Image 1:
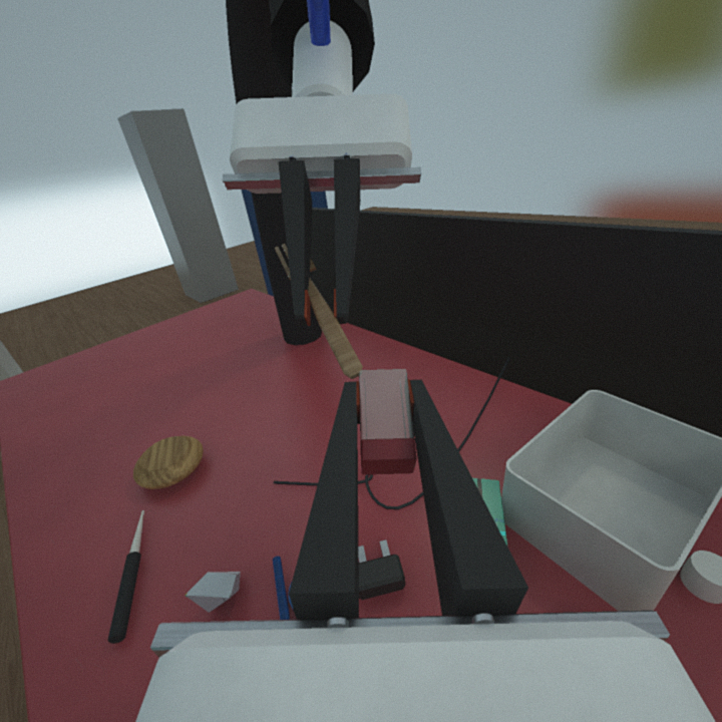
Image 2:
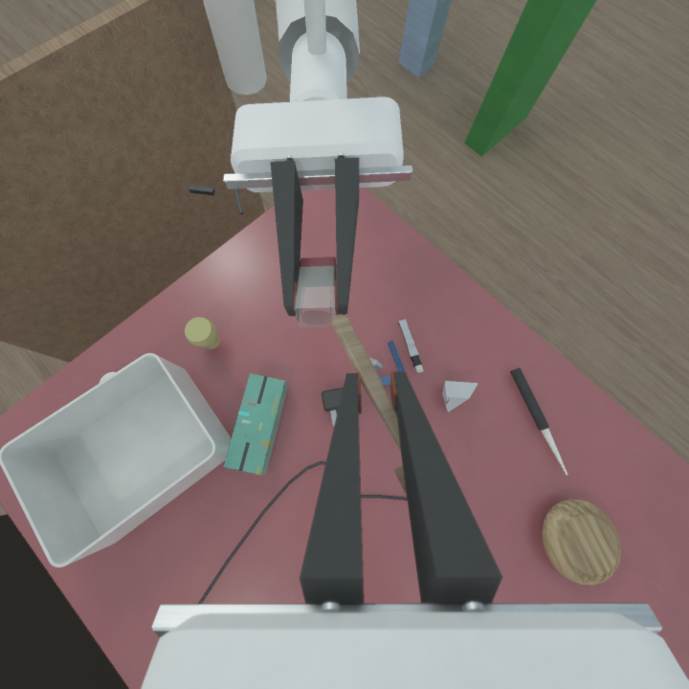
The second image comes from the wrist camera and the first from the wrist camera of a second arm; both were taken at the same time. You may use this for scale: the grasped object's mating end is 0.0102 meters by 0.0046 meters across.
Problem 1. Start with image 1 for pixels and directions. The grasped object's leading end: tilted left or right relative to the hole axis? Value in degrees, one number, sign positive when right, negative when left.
22
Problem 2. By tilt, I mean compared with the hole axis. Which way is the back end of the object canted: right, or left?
It's canted left.
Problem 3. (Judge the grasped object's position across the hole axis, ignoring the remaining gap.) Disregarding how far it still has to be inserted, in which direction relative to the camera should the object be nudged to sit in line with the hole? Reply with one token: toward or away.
away
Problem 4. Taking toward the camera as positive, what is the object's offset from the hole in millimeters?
2 mm
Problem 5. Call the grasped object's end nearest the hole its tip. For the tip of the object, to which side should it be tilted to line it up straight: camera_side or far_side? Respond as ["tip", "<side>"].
["tip", "far_side"]
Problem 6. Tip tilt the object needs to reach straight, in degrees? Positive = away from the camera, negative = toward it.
+3°
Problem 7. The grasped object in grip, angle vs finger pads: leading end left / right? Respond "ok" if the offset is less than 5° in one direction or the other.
Right
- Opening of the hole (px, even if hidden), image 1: (382, 379)
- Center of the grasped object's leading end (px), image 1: (356, 375)
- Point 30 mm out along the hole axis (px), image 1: (379, 333)
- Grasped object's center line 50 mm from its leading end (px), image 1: (323, 313)
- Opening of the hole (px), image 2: (315, 317)
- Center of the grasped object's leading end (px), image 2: (337, 316)
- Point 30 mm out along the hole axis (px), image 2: (313, 359)
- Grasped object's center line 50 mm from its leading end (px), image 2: (373, 386)
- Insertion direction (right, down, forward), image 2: [0.00, -0.79, 0.62]
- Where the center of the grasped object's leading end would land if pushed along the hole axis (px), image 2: (337, 314)
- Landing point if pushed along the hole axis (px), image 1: (356, 377)
